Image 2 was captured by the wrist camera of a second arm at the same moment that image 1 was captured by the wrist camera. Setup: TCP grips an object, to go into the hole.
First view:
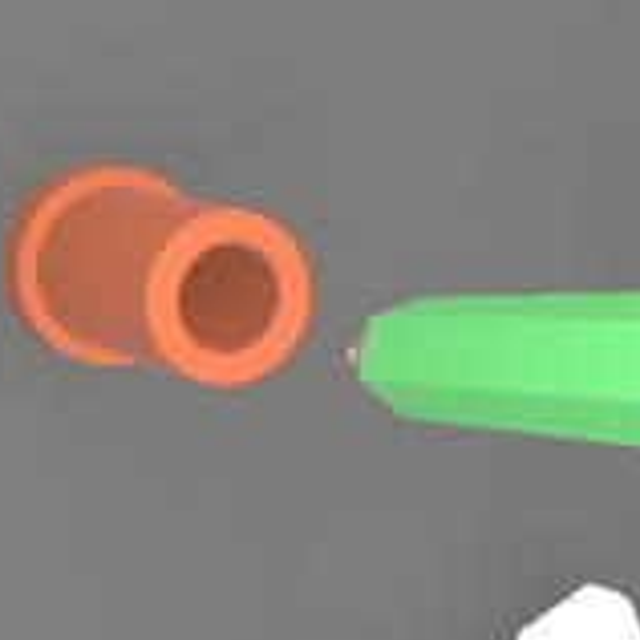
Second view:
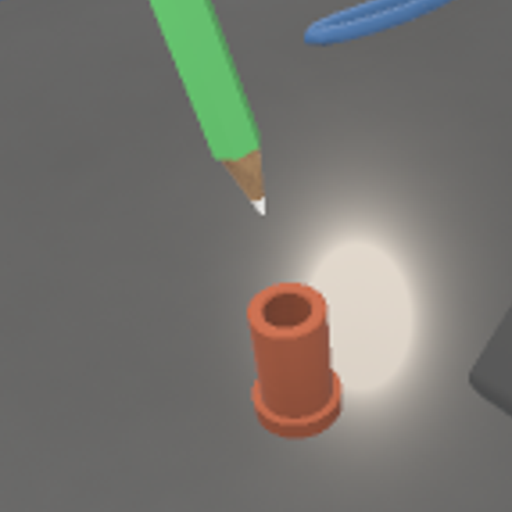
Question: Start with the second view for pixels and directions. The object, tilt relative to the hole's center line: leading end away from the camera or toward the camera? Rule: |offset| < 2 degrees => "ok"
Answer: toward
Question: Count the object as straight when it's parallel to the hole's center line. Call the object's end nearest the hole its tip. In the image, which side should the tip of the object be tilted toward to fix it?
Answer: Left
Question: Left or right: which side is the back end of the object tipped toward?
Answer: Left
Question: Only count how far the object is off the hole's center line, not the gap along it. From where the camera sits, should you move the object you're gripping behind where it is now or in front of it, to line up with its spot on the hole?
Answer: Behind
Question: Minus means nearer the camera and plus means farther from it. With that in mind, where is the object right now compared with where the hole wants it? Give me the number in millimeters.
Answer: -1.5 mm
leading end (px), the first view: (353, 354)
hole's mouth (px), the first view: (232, 299)
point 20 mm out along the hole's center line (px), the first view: (330, 326)
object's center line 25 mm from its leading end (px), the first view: (456, 359)
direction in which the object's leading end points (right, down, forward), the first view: [-0.48, -0.01, 0.88]
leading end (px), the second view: (263, 213)
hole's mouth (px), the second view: (287, 308)
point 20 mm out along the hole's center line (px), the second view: (278, 240)
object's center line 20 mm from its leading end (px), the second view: (229, 125)
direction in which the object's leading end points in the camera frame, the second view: [0.23, 0.72, 0.66]
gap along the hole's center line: 28.9 mm
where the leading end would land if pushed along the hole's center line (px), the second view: (276, 314)
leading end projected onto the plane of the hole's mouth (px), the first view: (208, 312)
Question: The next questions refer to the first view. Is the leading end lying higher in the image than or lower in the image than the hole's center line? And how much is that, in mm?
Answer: lower, 1.9 mm
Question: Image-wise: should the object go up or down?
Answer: Up
